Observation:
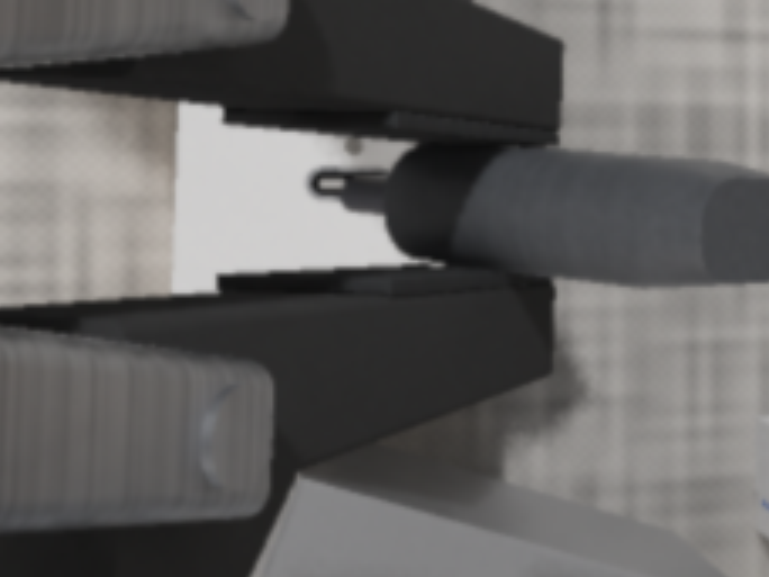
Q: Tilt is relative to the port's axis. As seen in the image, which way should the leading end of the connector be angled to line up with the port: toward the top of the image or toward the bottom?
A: bottom

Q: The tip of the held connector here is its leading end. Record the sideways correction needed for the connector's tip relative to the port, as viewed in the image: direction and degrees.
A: Right, 35°

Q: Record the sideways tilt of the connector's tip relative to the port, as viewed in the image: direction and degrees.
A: Left, 35°

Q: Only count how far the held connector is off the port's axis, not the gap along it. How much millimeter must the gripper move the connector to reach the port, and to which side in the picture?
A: 2 mm to the right
